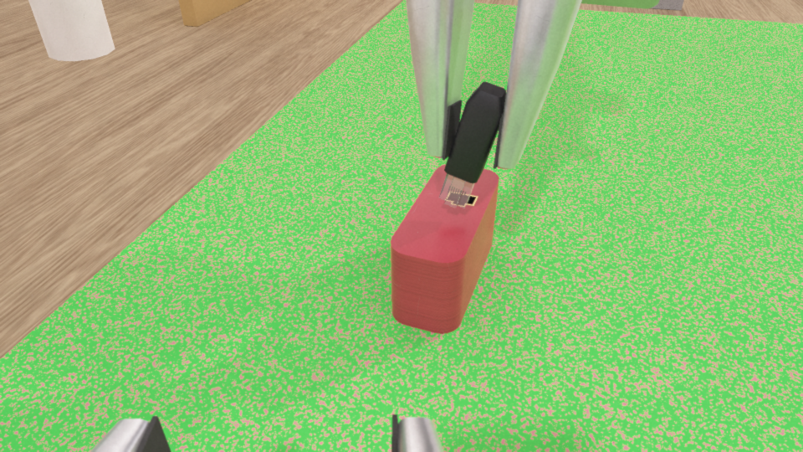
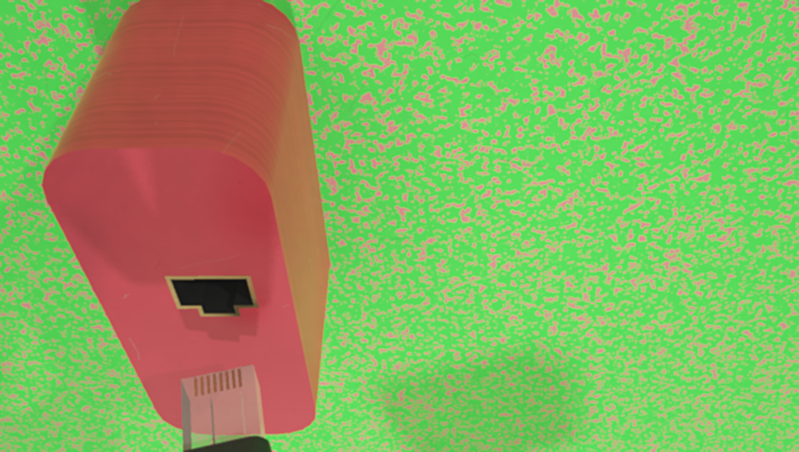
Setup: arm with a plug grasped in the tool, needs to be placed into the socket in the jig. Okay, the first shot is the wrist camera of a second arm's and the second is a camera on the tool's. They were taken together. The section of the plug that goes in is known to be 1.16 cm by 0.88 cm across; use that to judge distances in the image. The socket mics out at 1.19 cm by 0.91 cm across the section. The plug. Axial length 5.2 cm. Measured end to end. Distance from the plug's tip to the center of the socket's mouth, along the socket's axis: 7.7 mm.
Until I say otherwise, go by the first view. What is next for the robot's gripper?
Tilt the plug's rear end 13° to the left and 2° away from the viewer, pivoting on its leading end. Move the plug 0.0035 m to the right and 0.0136 m away from the viewer. Then guide it straight in.
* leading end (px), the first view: (453, 199)
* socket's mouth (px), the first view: (461, 198)
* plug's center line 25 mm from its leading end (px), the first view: (470, 150)
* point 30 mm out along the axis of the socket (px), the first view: (465, 137)
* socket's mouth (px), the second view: (212, 292)
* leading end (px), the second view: (221, 381)
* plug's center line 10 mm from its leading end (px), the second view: (225, 435)
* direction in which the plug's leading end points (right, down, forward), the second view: [-0.23, -0.69, 0.68]
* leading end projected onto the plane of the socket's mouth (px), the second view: (228, 343)
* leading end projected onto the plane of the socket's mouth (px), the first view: (452, 214)
